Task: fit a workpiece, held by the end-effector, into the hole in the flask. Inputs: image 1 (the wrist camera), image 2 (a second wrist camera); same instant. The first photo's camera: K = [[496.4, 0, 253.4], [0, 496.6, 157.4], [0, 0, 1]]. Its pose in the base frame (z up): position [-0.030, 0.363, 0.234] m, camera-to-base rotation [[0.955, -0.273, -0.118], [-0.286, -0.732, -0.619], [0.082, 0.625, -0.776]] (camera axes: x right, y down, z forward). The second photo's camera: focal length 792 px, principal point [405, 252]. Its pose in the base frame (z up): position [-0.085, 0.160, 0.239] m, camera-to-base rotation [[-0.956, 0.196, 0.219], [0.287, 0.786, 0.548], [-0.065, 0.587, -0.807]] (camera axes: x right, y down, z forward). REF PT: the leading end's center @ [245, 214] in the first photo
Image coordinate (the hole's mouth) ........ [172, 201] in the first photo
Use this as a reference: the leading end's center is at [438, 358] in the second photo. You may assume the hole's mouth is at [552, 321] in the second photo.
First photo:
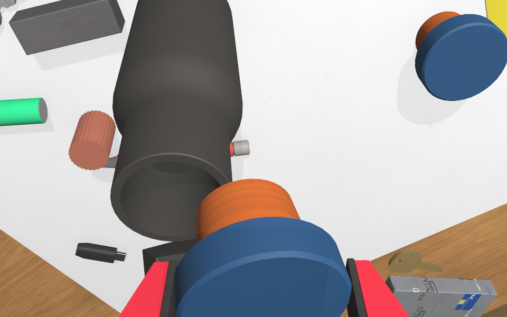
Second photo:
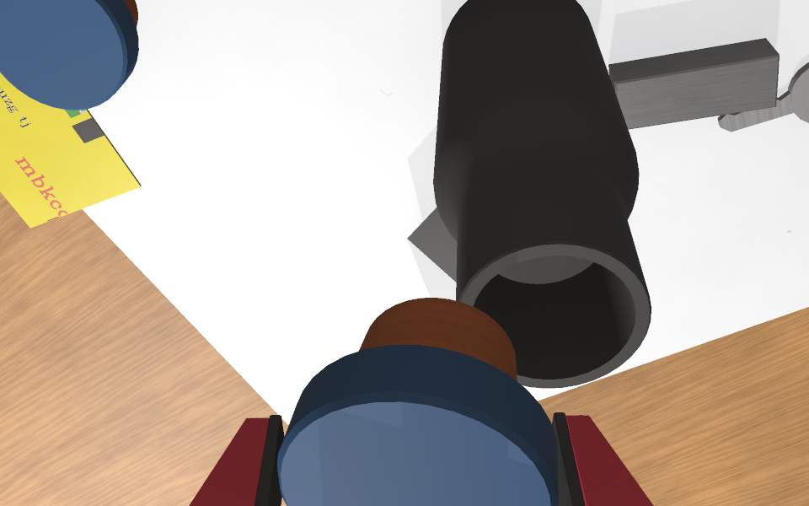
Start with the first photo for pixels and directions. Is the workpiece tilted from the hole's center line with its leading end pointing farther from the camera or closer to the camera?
closer
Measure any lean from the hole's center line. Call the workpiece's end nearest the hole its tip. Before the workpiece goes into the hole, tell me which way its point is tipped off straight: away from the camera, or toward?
Toward
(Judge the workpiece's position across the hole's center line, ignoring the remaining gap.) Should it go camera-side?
No.
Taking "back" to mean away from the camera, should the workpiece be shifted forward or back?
back
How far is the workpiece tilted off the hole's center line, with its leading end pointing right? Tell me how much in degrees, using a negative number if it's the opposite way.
-5
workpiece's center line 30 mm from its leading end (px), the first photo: [264, 301]
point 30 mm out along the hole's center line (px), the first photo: [167, 279]
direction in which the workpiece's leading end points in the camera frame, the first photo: [-0.17, -0.64, 0.75]
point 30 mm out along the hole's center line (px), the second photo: [567, 440]
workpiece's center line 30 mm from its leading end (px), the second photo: [415, 485]
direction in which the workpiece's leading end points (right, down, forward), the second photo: [0.16, -0.56, 0.82]
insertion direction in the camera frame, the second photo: [0.06, -0.59, 0.81]
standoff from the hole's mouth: 10 mm
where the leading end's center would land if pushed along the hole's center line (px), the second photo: [440, 324]
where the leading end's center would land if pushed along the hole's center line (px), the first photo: [242, 192]
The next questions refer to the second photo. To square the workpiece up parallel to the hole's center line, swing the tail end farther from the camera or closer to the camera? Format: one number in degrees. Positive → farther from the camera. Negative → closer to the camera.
2
